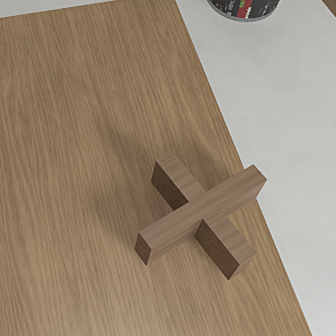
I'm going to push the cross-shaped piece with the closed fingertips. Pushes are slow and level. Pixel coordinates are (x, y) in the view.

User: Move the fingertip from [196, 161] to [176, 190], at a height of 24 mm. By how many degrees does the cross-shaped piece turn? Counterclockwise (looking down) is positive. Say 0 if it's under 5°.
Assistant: 19
